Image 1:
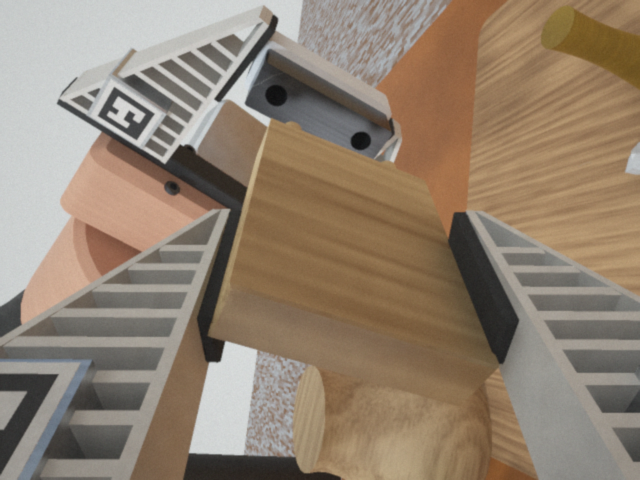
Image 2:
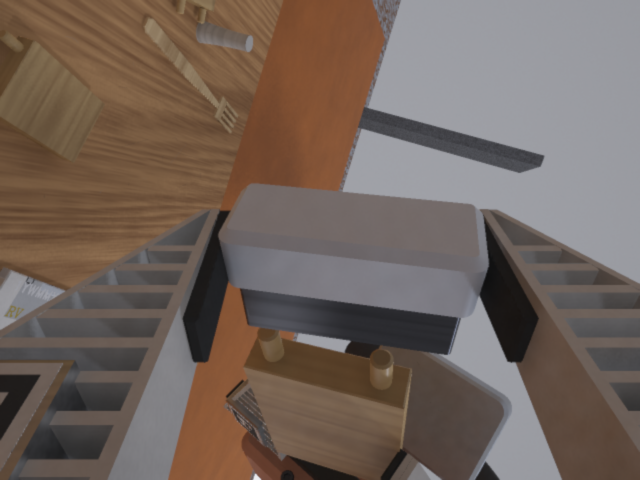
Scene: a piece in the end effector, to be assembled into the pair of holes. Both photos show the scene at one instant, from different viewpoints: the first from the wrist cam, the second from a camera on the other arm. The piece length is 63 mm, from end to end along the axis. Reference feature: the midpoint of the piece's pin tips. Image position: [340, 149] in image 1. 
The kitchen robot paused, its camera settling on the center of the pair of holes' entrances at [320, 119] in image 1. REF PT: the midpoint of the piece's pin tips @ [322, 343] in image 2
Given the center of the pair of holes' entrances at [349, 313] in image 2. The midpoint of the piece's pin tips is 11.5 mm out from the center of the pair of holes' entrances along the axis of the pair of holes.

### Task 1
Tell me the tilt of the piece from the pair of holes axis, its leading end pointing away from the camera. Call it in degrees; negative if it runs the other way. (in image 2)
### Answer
-3
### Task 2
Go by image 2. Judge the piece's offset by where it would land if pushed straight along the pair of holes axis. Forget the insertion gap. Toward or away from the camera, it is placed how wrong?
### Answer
Too far away from the camera
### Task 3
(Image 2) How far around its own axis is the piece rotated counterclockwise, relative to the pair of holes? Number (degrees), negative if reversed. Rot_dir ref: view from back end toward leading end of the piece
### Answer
7
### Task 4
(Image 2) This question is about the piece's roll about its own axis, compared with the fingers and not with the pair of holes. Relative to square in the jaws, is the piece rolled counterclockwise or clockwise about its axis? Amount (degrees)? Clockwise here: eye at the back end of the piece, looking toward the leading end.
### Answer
Clockwise, 23 degrees
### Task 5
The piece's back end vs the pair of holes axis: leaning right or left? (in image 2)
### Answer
Right
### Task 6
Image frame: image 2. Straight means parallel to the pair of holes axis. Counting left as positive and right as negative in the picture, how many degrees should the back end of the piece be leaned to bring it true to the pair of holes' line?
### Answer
3°
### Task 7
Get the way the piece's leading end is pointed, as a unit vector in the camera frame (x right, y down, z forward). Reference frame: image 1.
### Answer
[0.00, -0.57, 0.82]
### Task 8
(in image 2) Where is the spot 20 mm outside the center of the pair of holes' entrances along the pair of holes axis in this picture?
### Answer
[347, 370]
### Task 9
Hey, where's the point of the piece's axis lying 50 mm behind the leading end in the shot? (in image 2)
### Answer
[335, 437]
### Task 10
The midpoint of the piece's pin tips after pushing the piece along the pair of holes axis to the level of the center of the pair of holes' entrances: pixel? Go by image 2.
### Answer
[321, 308]
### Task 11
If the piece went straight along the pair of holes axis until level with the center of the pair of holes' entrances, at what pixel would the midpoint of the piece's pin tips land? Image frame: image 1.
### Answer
[338, 128]
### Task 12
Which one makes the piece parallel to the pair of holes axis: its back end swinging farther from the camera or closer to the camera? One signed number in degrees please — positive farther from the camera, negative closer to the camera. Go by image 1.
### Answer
4
